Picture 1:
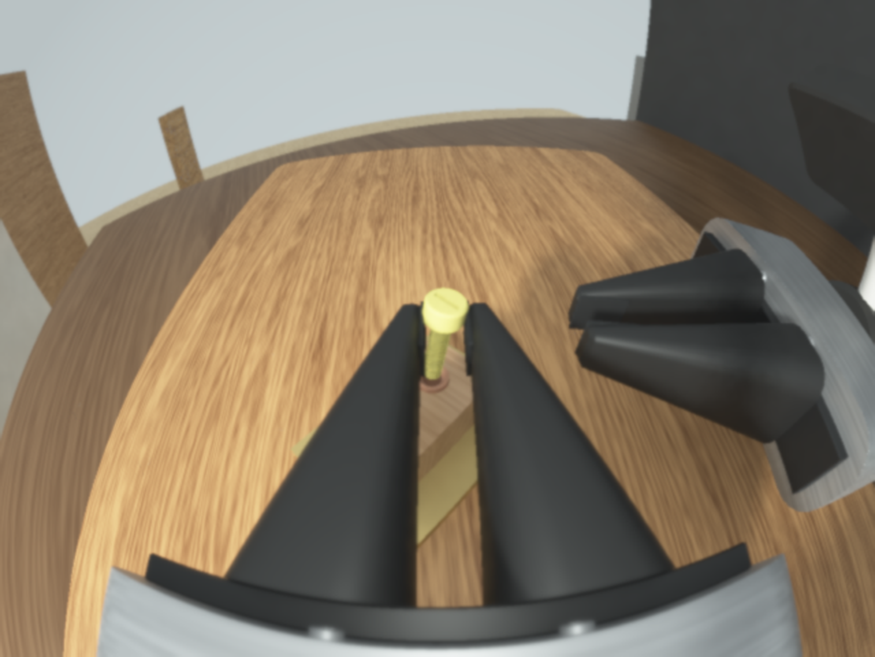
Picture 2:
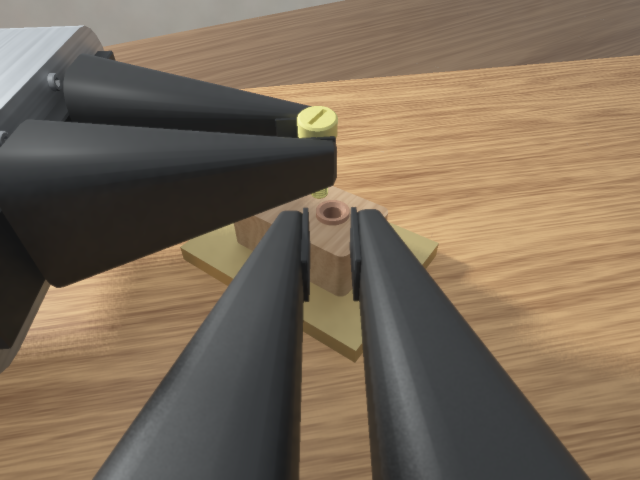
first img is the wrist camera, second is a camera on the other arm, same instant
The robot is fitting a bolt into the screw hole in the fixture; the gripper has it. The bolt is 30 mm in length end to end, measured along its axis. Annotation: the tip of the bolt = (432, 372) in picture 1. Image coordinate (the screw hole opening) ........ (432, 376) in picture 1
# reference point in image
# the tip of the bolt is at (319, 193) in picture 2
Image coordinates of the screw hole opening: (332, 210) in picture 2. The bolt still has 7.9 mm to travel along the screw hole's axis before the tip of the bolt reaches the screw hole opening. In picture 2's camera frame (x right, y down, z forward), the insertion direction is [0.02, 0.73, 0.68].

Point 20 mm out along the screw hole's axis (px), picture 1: (430, 335)
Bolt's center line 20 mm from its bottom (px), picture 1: (441, 328)
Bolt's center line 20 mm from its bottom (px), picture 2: (318, 145)
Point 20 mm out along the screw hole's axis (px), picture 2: (332, 160)
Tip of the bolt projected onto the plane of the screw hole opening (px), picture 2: (319, 211)
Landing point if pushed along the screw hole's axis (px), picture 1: (432, 386)

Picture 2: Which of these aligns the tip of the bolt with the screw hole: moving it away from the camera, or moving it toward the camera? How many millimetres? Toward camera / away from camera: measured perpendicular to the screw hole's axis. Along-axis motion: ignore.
0.6 mm away

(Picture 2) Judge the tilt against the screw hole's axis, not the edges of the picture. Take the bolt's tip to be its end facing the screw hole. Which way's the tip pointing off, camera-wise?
Away from the camera.

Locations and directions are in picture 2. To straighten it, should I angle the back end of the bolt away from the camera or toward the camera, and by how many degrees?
Away from the camera, 9.1 degrees

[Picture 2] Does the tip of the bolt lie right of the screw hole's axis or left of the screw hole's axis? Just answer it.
Left

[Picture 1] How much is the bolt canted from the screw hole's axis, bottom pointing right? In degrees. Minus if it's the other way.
-9.0

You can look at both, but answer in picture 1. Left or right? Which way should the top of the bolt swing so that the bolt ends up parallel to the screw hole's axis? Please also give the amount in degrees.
9.0° left
